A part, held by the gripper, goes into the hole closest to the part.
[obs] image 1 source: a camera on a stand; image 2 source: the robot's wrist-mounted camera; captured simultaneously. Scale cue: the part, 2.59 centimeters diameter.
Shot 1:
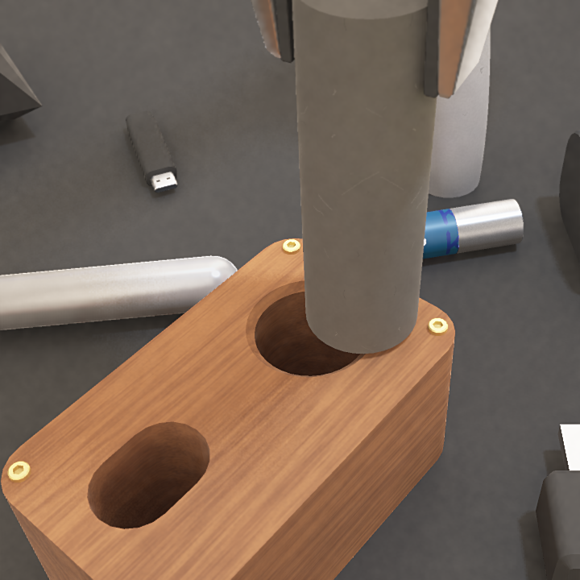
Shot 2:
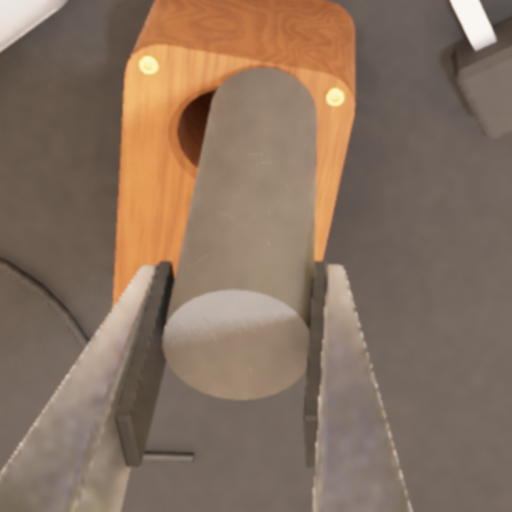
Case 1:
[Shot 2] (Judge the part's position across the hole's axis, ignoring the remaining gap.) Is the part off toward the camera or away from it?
toward
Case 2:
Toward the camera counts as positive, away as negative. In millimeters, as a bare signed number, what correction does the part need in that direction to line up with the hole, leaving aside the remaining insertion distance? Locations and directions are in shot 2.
-9.8
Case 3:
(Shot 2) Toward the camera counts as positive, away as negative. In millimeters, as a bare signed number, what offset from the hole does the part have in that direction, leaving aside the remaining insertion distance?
9.8
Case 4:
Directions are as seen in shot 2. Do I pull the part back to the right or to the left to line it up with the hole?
left
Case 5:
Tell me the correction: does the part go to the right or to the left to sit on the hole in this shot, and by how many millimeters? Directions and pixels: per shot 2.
To the left, 7.1 millimeters
